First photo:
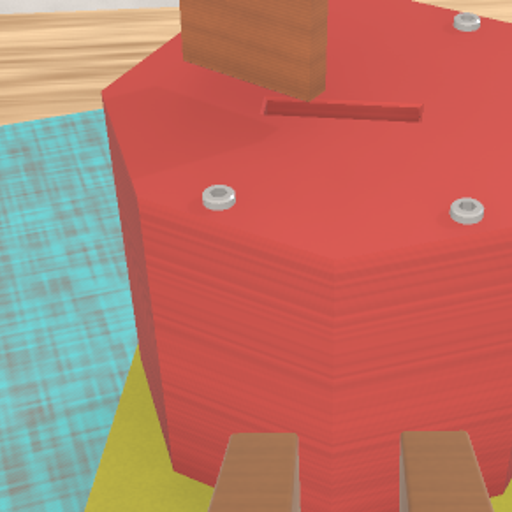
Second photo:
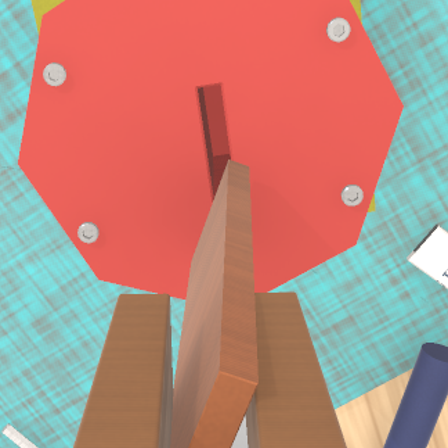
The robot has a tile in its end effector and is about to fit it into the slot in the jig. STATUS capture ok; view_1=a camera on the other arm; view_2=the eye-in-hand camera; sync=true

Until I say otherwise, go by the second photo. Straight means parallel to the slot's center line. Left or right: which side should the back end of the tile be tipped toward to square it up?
Right
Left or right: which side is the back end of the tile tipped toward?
Left
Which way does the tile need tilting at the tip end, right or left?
Left
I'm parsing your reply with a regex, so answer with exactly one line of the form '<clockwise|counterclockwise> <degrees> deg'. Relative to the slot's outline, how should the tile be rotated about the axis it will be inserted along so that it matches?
counterclockwise 27.6 deg
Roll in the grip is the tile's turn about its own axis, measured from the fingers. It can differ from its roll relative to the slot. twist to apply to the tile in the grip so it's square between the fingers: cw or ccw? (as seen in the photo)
ccw
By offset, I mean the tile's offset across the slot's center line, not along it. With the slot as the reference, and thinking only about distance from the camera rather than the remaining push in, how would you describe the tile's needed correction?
Closer to the camera
